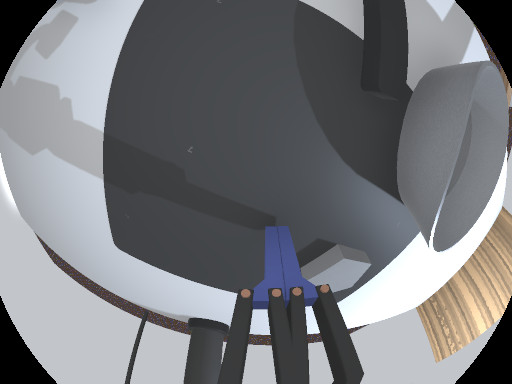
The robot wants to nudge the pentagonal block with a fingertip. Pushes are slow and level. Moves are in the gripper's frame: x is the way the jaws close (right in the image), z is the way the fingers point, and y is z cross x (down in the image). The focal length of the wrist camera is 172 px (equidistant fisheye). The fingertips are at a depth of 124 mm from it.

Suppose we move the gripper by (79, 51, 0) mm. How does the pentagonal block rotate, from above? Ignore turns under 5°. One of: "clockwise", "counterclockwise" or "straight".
clockwise

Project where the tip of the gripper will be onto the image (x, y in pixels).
(346, 263)

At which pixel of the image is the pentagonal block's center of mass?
(335, 273)

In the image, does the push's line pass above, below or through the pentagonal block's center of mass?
Above it

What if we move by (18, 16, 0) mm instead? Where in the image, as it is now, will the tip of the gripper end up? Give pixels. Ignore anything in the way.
(296, 245)

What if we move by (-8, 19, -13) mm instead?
(265, 262)

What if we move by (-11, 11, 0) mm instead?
(261, 242)
